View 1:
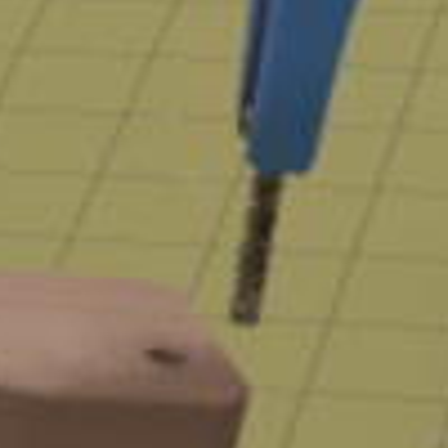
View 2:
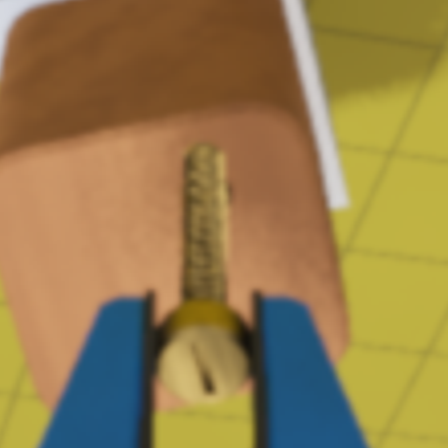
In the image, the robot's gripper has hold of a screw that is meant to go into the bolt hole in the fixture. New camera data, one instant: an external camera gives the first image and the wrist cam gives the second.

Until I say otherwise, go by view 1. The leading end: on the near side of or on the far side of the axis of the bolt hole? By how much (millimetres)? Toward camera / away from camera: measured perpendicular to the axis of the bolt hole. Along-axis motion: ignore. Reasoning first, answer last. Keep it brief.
View 1: leading end at (242, 321), bolt hole at (166, 357)
View 2: leading end at (203, 158), bolt hole at (208, 194)
Let g be the gap along the axis, d the offset away from view 1's camera, and s the offset to the right in view 1
s ≈ 7.7 mm
In view 1 it looks 6.1 mm out along the axis: 0.92 g + 0.4 d = 6.1
In view 2 it looks -0.2 mm across the axis (right is positive): -0.97 d + 0.23 s = -0.2
Solving: g = 5.7 mm, d = 2.0 mm
=> Far side, 2.0 mm
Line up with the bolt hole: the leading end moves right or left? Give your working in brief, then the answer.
Leading end at (242, 321), bolt hole at (166, 357)
Gap along the axis ≈ 5.8 mm
Pushed straight in, it lands at (231, 365)
Its miss has a component of 65.7 px right
Scale that way ≈ 8.54 px/mm
Offset = 65.7 / 8.54 = 7.7 mm
=> Left
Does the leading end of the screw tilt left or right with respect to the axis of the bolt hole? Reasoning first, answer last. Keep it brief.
Leading end at (242, 321)
10 mm back along its center line: (256, 243)
If it were straight, that would be at (260, 244)
The difference has a component of 4.7 px left
At about 8.63 px/mm, that's 4.7 / 8.63 = 0.5 mm
Its back end leans asin(0.5 / 10) = 3° that way, so its leading end points right
=> Right
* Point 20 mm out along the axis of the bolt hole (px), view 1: (202, 204)
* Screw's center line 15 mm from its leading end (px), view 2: (203, 268)
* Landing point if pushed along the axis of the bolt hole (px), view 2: (201, 124)
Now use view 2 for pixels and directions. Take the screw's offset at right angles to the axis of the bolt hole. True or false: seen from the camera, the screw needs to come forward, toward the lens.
False
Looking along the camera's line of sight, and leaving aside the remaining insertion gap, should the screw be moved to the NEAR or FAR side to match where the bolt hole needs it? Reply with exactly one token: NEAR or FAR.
FAR
